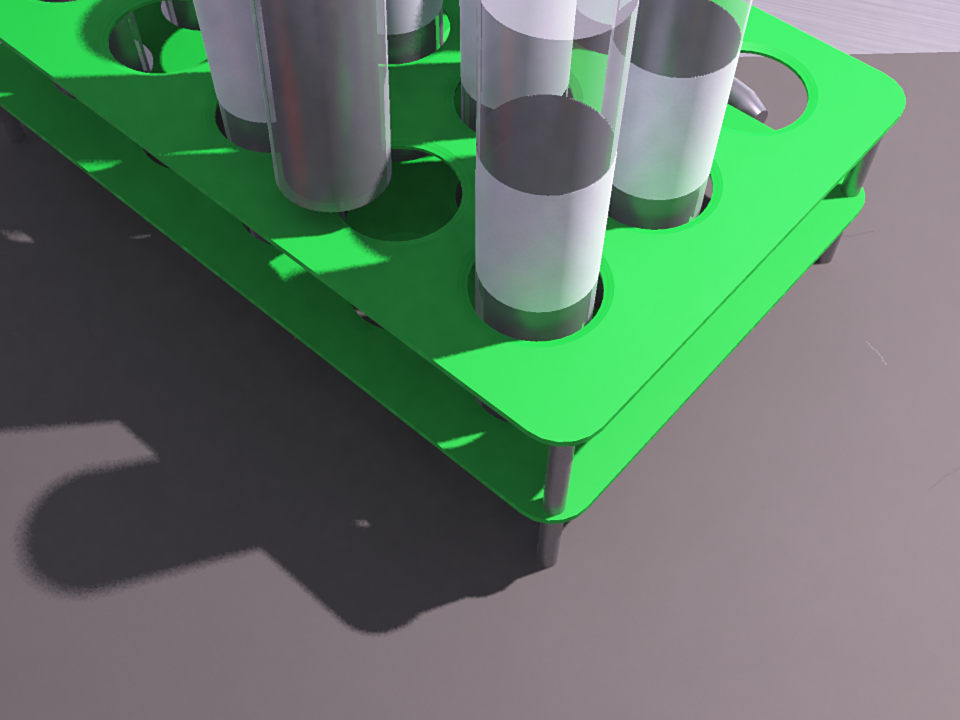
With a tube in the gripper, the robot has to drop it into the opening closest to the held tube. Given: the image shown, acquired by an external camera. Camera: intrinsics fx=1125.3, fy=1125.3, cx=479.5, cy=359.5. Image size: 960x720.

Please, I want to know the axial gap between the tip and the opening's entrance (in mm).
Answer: 4.7

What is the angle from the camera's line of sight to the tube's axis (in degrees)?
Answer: 48

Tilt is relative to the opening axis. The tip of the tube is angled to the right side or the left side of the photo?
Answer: It is angled to the left side.

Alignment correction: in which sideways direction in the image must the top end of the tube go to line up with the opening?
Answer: Left

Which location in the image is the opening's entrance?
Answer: x=397, y=189

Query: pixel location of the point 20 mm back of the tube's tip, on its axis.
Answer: x=327, y=99

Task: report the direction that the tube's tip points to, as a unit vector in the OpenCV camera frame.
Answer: [-0.04, 0.62, 0.78]

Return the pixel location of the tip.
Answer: x=333, y=175

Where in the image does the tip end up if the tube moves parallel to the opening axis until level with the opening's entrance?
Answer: x=336, y=190

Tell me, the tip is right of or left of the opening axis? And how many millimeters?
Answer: 13.3 mm left

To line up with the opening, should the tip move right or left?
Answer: Right

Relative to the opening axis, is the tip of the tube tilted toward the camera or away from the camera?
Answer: Toward

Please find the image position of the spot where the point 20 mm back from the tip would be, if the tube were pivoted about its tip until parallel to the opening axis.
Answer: x=323, y=104

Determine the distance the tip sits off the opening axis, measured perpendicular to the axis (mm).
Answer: 13.4
